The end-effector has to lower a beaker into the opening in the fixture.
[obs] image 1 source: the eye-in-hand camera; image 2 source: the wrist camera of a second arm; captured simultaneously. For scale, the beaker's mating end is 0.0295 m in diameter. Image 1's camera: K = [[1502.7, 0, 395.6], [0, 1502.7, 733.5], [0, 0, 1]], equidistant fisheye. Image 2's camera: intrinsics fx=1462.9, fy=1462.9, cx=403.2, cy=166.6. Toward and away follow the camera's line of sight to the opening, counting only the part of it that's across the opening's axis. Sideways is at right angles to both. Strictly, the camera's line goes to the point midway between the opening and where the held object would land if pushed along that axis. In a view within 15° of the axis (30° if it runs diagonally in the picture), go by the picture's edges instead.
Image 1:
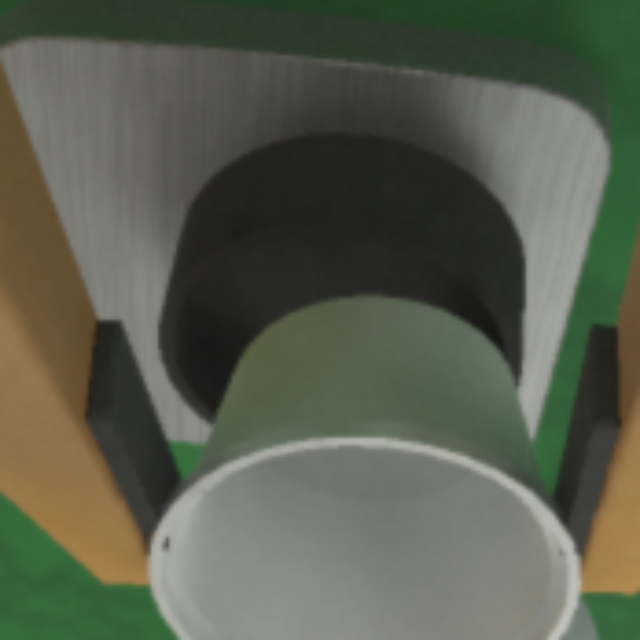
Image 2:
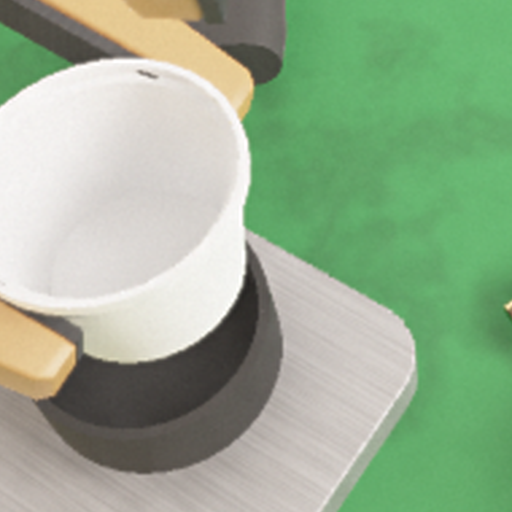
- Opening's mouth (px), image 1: (338, 359)
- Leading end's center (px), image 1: (373, 404)
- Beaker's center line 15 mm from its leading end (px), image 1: (367, 513)
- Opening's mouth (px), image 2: (139, 315)
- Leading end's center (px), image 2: (145, 272)
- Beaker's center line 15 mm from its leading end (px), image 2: (116, 214)
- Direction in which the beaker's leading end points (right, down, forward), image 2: [0.12, 0.58, 0.81]
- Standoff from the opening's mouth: 6.3 mm
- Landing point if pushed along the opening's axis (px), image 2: (154, 291)
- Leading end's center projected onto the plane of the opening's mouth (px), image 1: (379, 360)
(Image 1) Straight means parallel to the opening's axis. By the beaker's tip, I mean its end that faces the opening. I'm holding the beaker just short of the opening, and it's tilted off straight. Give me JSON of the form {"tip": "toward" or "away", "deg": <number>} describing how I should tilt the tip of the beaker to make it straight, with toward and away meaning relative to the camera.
{"tip": "toward", "deg": 5}
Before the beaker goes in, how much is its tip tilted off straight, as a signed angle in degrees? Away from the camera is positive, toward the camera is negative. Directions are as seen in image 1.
+5°
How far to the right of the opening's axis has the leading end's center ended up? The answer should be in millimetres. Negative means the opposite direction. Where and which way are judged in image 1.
4.2
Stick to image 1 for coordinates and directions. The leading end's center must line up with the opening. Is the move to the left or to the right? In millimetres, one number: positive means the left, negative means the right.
4.2
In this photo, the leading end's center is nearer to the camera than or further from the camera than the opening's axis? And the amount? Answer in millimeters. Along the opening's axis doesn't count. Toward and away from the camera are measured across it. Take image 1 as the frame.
0.6 mm nearer
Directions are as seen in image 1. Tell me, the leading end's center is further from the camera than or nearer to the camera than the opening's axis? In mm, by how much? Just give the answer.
0.6 mm nearer
